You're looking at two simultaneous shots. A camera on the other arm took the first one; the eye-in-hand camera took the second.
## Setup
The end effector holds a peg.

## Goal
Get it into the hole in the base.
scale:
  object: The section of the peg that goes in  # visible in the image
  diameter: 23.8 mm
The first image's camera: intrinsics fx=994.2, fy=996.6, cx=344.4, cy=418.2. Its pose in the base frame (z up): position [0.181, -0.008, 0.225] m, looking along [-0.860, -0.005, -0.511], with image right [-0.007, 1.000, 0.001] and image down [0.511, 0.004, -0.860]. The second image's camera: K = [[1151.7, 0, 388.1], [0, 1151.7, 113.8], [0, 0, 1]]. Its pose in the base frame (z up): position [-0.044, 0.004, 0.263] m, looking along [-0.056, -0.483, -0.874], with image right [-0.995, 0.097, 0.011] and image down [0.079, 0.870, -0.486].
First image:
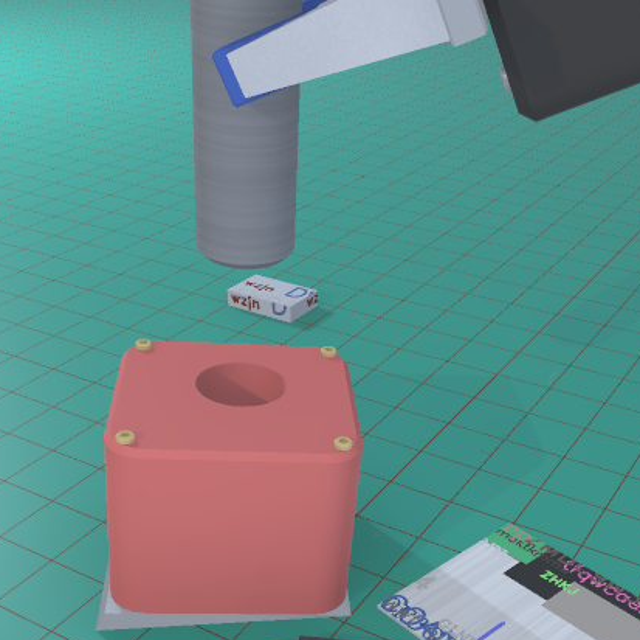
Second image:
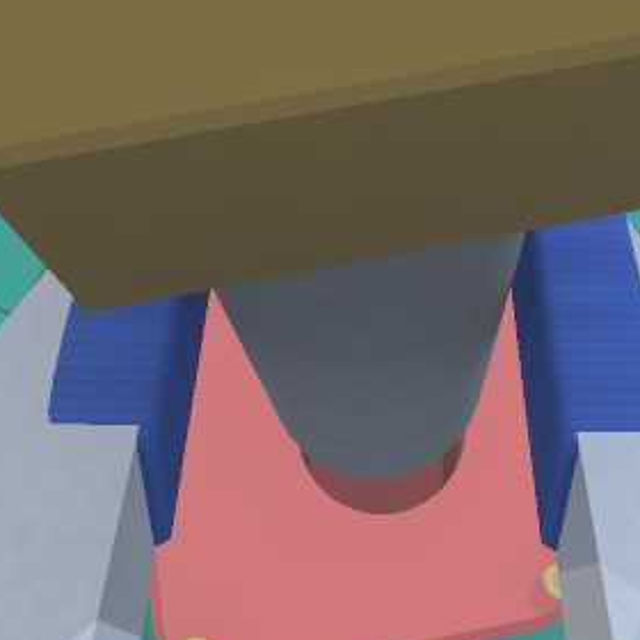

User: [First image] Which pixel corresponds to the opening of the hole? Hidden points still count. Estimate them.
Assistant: [241, 383]

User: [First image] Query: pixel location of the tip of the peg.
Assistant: [245, 252]

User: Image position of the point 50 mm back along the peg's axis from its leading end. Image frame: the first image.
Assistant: [246, 37]

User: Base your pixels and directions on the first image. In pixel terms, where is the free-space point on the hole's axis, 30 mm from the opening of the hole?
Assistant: [245, 277]

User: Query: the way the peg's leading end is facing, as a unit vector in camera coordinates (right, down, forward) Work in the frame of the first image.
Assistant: [-0.06, 0.84, 0.54]

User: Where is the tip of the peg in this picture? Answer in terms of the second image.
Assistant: [376, 371]

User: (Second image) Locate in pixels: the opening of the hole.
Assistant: [381, 425]

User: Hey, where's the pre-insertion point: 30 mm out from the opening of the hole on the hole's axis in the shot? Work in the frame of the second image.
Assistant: [387, 383]

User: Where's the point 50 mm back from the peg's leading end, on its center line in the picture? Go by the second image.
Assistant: [360, 213]

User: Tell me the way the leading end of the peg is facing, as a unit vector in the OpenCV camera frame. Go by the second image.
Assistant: [0.01, 0.43, 0.90]

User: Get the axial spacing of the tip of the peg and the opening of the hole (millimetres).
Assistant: 37.2 mm

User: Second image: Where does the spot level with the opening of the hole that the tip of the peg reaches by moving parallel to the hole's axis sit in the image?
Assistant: [371, 425]

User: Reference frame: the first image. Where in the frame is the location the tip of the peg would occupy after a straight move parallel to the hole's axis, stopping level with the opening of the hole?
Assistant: [240, 386]

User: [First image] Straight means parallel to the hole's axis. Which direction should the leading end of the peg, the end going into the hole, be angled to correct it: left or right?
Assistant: left

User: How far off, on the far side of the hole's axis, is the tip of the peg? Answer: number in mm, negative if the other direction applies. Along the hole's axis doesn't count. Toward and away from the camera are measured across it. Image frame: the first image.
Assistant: -1.4

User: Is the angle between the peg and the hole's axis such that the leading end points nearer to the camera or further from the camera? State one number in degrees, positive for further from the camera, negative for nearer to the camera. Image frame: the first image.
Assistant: 2
